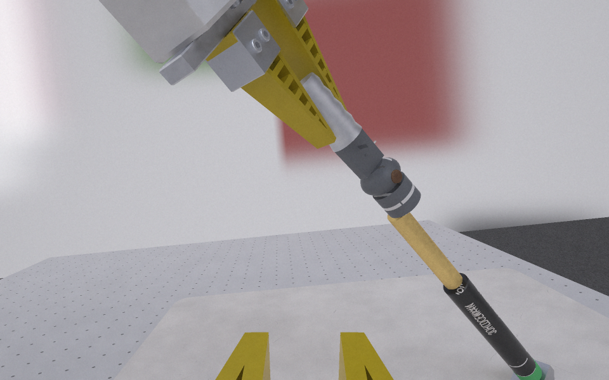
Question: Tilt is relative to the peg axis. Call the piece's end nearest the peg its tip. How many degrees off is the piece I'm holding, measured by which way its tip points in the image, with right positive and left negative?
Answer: 2°
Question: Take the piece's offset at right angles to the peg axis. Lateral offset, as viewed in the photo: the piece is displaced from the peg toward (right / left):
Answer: Right
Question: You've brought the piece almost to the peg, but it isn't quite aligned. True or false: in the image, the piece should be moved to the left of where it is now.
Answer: True
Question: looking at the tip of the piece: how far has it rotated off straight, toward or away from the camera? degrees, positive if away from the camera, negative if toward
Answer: -7°
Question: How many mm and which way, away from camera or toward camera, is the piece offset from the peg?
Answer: 3.7 mm toward the camera.
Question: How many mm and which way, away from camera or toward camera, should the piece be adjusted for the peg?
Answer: 3.7 mm away from the camera.
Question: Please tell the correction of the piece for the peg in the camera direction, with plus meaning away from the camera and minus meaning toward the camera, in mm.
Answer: +3.7 mm
